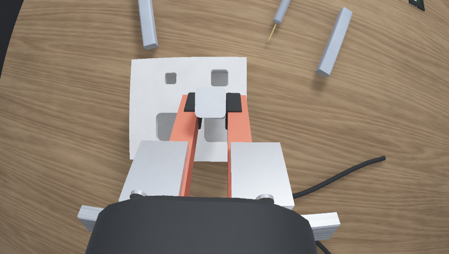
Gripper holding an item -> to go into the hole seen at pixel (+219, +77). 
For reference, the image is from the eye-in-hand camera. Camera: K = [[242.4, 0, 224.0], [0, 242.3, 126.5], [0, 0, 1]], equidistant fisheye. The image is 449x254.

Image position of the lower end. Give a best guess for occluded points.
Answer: (216, 110)
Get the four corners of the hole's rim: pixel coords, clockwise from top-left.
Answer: (211, 69), (228, 69), (227, 86), (210, 86)
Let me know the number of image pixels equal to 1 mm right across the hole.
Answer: 1.3
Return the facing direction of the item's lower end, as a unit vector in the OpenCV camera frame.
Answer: [0.00, -0.03, 1.00]
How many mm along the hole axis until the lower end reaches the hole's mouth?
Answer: Unclear from nearly end-on: about 0 to 6 mm. A side view would help.
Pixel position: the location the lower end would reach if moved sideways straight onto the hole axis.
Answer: (219, 77)
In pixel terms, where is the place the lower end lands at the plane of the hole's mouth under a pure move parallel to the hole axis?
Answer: (216, 110)
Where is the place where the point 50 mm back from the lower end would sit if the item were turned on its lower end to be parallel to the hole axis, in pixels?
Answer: (214, 105)
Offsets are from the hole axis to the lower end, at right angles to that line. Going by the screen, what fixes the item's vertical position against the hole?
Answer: Bring it higher
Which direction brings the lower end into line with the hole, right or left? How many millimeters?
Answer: right, 2.0 mm
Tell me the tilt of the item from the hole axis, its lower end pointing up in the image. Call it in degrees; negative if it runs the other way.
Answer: 1
